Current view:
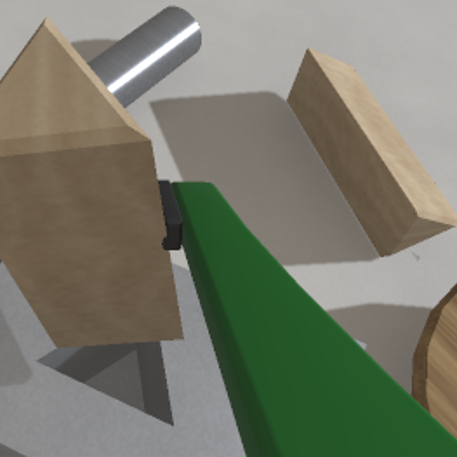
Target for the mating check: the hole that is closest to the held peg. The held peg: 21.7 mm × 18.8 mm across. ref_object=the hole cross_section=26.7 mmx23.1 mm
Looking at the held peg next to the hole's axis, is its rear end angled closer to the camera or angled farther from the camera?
closer

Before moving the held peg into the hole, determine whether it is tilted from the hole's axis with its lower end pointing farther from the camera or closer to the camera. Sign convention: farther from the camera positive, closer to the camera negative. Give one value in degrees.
9

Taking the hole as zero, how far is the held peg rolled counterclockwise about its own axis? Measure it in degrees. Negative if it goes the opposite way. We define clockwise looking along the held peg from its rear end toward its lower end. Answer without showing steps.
25

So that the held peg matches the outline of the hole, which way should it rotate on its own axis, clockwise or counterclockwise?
clockwise

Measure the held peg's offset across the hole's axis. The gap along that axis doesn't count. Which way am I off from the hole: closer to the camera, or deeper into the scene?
Deeper into the scene.

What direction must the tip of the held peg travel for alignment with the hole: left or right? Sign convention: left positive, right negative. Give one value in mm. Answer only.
-1.9

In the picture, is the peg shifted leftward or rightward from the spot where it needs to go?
It's shifted leftward.

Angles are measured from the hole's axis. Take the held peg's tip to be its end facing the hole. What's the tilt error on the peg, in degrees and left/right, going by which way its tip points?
11° right

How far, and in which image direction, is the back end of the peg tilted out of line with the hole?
11° to the left

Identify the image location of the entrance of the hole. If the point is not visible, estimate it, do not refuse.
[120, 356]

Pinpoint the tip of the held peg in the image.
[119, 311]

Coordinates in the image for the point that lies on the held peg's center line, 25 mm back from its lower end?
[96, 248]

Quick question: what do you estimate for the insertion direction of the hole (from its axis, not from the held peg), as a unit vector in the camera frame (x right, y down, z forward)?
[-0.05, 0.62, 0.79]

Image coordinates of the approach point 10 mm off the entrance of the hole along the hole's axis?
[126, 331]

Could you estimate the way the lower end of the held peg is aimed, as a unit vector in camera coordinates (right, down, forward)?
[0.18, 0.52, 0.84]

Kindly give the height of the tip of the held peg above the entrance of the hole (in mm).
9.6

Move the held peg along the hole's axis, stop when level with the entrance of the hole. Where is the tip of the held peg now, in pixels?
[114, 336]

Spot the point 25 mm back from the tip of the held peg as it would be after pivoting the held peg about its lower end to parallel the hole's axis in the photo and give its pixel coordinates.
[135, 230]
